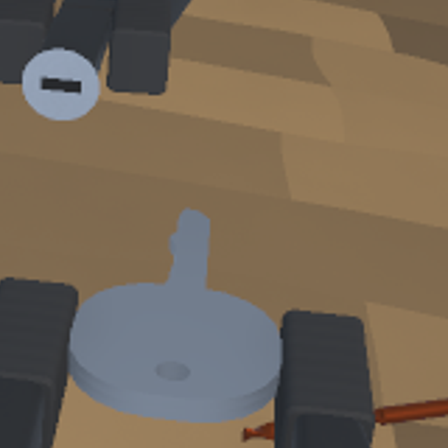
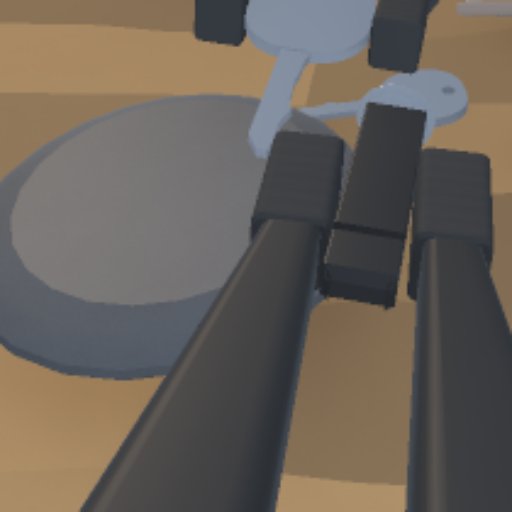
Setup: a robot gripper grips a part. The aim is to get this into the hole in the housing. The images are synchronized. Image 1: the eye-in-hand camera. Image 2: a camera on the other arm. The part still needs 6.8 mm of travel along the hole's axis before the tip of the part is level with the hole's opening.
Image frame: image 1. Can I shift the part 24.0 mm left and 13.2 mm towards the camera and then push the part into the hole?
Not yet. Tilt the part's rear end 7° away from the camera, pivoting on its tip. Then make that move, and push it straight in.

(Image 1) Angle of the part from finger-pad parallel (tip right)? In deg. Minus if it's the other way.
0
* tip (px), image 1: [190, 215]
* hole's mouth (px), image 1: [60, 85]
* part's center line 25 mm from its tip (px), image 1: [181, 294]
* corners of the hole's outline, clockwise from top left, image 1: [40, 76], [81, 81], [80, 93], [40, 88]
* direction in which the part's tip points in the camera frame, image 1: [0.04, -0.21, 0.98]
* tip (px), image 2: [260, 153]
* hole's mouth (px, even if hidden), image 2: [395, 118]
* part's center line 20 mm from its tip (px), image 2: [289, 73]
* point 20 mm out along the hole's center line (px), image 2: [411, 48]
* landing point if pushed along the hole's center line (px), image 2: [249, 180]
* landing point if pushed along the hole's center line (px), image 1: [193, 192]

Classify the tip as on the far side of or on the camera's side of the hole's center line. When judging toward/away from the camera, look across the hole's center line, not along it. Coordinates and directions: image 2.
far side

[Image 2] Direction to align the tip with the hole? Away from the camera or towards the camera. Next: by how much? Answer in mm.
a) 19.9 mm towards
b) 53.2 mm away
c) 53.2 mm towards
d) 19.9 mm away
a
